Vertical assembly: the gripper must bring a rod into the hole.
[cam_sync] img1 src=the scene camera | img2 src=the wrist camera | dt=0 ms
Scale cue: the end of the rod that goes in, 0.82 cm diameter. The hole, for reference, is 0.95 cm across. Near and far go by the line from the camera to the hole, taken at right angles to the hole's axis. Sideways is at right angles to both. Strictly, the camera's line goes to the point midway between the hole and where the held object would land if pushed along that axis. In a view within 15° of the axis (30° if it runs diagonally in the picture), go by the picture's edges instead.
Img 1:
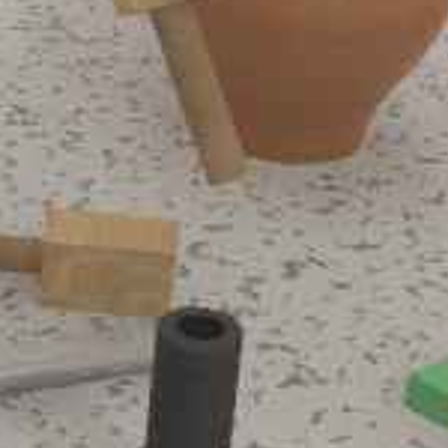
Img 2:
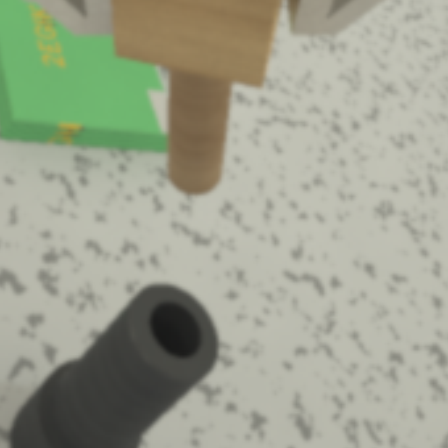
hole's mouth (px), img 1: [200, 327]
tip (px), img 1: [229, 179]
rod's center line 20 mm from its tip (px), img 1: [194, 79]
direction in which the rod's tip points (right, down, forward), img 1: [0.33, 0.94, 0.07]
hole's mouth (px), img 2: [175, 329]
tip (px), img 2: [194, 170]
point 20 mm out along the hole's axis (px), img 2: [242, 261]
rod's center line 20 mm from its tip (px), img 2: [199, 94]
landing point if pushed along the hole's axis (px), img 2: [119, 260]
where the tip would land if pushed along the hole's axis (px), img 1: [217, 294]
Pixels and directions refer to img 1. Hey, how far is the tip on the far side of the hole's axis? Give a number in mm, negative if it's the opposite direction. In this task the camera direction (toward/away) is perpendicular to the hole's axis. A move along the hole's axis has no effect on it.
13.6
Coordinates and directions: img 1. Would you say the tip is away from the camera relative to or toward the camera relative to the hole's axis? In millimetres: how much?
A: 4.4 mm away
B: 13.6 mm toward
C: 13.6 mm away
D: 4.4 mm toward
C
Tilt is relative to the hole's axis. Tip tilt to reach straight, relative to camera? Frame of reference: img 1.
18° away from the camera.
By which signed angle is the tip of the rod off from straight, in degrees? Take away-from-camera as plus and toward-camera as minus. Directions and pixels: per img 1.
-18°
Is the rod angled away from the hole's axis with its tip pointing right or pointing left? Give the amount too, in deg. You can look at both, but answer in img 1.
25° right
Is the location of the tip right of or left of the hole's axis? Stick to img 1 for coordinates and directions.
right
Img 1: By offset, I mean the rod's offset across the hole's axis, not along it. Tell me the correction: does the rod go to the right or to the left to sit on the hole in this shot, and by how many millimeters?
To the left, 2.5 millimeters
